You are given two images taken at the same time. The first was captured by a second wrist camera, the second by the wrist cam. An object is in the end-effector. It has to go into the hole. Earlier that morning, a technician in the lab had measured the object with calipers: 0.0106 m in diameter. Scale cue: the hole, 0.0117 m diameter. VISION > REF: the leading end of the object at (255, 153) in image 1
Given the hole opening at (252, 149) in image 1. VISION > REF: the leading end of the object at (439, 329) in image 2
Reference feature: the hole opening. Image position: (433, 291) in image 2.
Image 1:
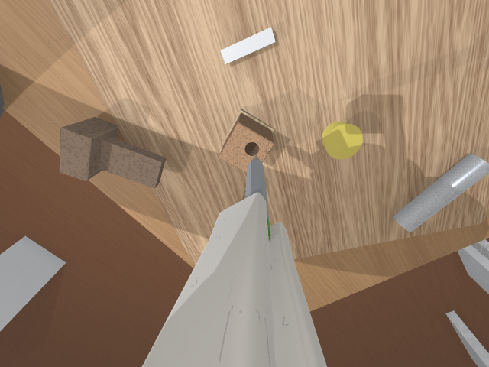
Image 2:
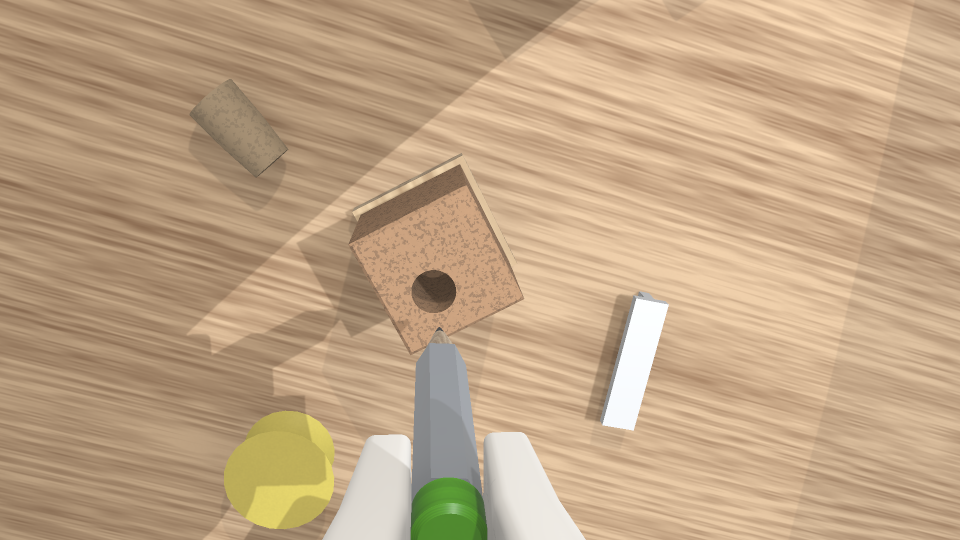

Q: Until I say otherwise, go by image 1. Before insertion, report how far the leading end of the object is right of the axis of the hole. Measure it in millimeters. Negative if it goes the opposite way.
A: +2.6
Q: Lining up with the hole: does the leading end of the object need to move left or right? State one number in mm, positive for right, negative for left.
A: -2.6
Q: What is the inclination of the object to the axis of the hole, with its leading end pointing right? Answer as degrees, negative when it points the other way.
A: 0
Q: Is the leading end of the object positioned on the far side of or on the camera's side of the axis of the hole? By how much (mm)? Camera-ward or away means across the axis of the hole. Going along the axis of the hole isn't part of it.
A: Camera's side, 3.0 mm
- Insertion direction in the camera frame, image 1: [0.02, -0.45, 0.89]
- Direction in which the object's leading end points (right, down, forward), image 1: [0.02, -0.45, 0.89]
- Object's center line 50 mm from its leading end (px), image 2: (443, 418)
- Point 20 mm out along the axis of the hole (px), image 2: (434, 315)
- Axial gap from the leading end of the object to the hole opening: 19.3 mm
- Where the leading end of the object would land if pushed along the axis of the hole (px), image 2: (438, 305)
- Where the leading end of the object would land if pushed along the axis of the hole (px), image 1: (255, 145)
